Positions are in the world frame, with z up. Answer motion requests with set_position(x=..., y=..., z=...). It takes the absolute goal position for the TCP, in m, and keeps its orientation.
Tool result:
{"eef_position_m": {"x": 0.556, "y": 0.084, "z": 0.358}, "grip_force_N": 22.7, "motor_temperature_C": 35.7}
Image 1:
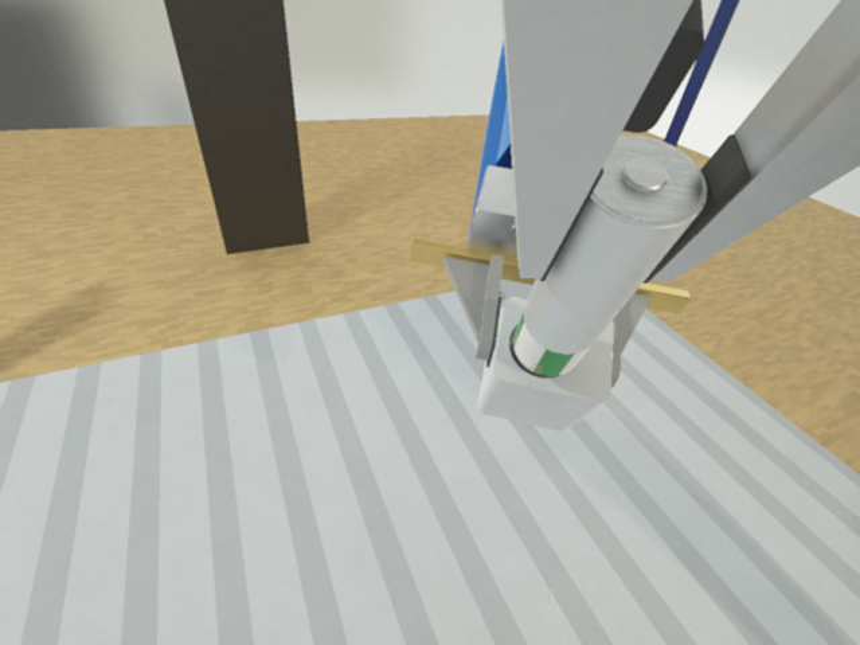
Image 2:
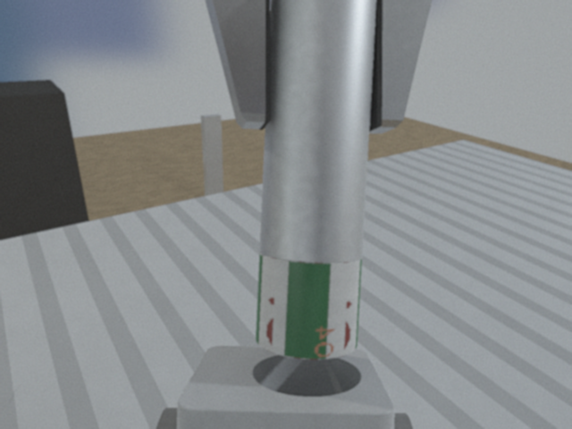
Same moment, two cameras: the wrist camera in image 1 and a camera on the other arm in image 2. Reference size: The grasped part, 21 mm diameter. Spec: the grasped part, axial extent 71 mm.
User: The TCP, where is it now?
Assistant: {"x": 0.556, "y": 0.084, "z": 0.358}
